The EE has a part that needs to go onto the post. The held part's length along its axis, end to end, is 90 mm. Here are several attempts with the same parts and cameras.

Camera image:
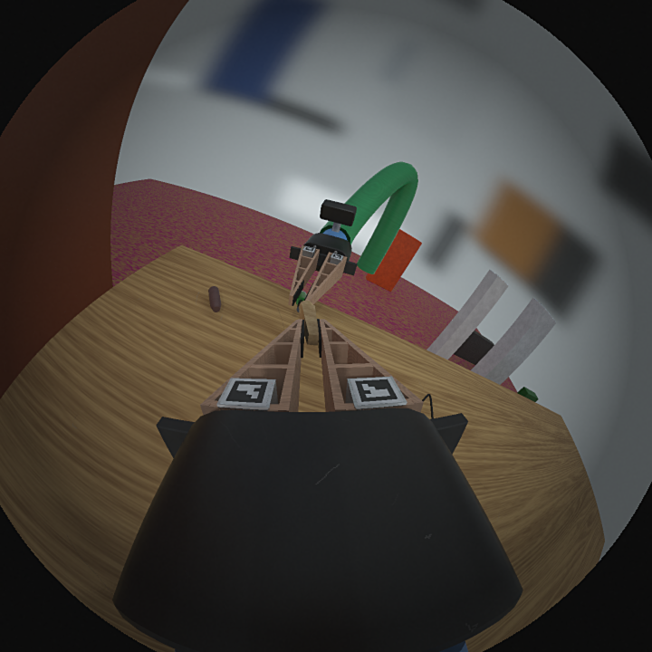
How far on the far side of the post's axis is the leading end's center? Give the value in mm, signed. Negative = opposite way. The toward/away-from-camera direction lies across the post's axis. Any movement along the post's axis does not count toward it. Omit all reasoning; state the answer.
-3.4
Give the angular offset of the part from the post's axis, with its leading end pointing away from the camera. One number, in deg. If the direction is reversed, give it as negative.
1
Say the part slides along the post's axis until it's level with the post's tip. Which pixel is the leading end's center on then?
[306, 307]

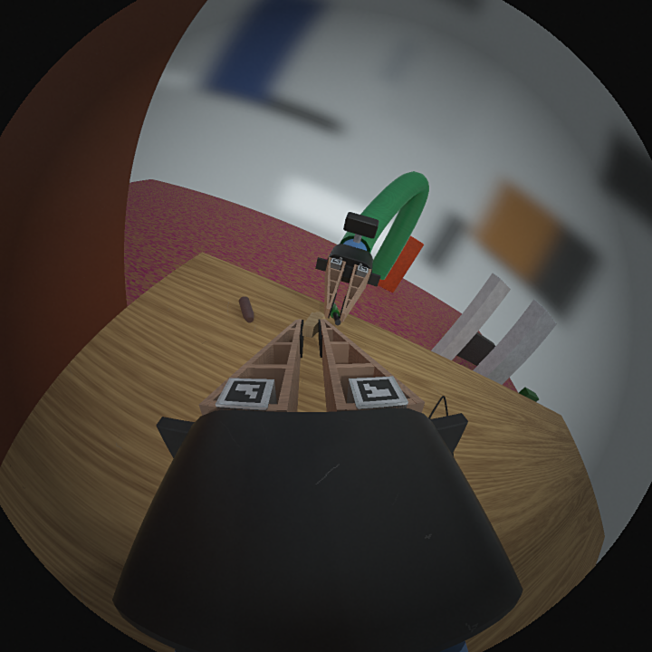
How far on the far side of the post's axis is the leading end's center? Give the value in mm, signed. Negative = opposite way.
-14.2
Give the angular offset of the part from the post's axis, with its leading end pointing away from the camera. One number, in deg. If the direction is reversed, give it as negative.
13
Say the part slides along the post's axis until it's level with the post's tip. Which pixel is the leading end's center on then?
[317, 315]

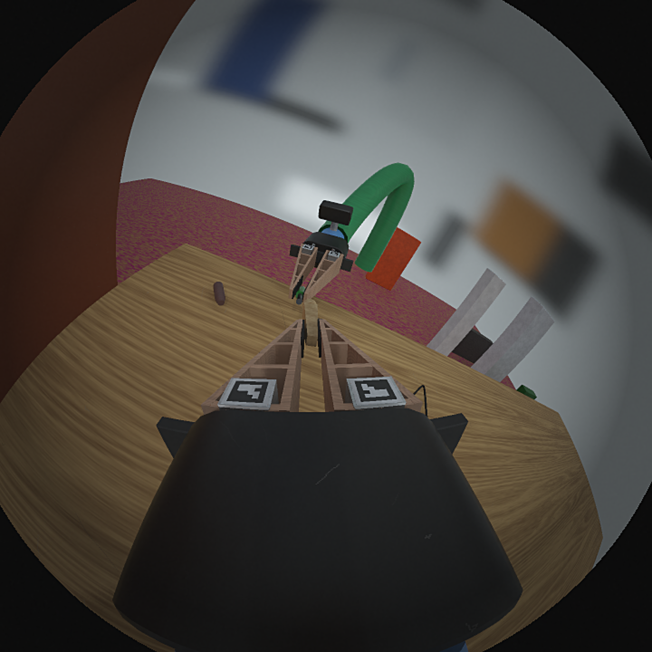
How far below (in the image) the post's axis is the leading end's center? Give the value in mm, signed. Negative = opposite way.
-1.1
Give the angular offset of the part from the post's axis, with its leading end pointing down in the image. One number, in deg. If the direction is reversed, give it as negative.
-1
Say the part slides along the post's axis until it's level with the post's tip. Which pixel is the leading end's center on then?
[309, 300]

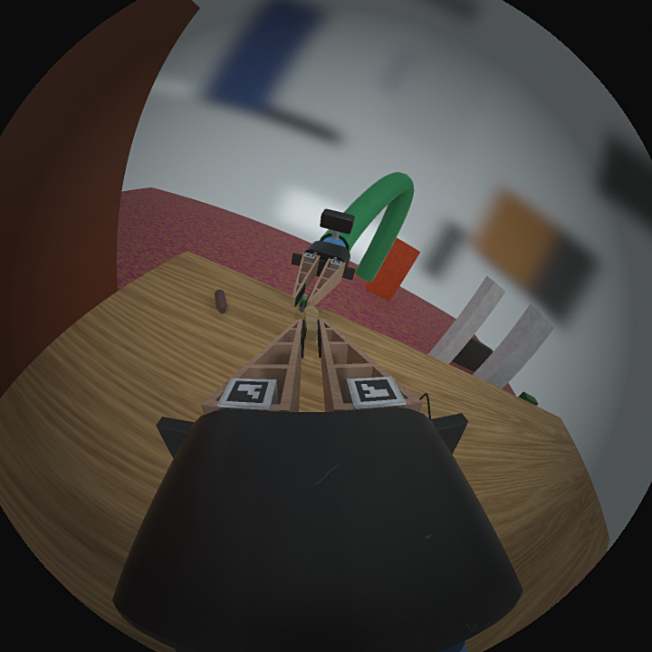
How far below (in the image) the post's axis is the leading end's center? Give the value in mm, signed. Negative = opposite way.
-0.3
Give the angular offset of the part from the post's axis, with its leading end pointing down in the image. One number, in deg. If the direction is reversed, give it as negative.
3
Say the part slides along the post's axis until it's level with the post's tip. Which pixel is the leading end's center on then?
[310, 309]

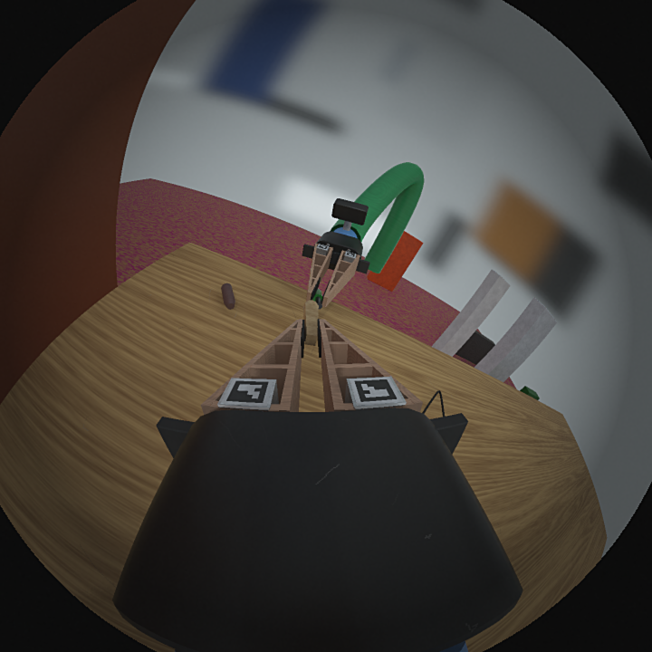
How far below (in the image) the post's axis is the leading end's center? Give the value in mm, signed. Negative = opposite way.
0.5
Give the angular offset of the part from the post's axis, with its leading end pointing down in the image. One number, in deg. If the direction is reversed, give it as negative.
0
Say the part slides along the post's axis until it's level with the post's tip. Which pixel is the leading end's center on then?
[310, 306]

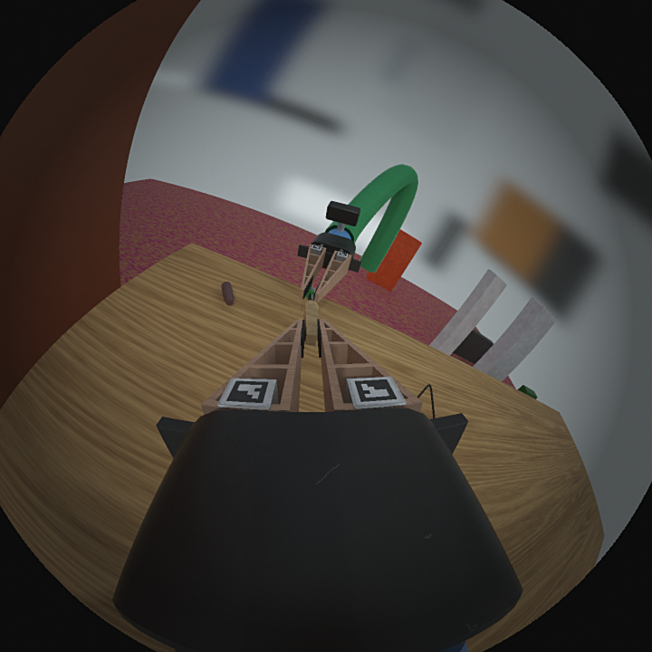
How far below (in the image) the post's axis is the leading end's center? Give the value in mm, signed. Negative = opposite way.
0.0
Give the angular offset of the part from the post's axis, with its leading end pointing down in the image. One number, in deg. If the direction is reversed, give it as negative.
0
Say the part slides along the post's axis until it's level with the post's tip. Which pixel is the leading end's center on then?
[310, 301]

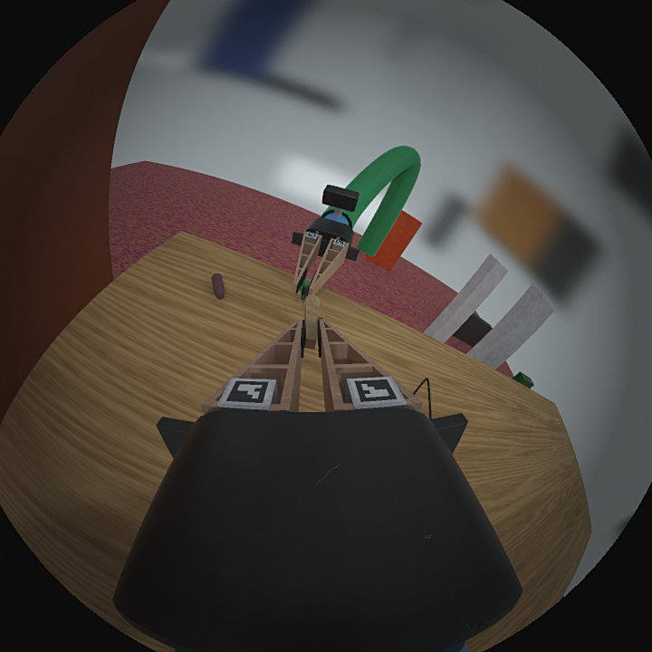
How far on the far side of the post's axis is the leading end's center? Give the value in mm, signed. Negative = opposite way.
0.6
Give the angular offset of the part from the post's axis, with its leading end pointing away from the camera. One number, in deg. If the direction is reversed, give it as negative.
0
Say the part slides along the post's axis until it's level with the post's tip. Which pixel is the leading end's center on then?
[311, 298]

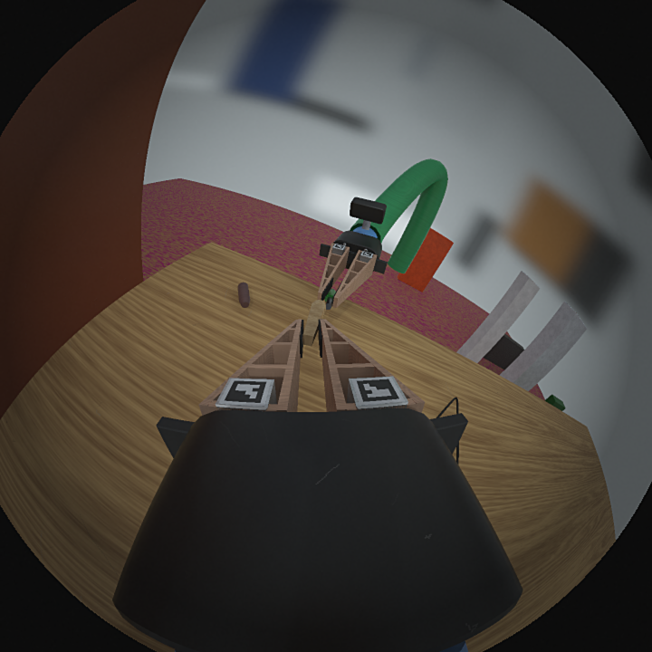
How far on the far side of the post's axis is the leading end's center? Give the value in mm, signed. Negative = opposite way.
2.8
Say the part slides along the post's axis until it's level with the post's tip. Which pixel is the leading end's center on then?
[319, 306]
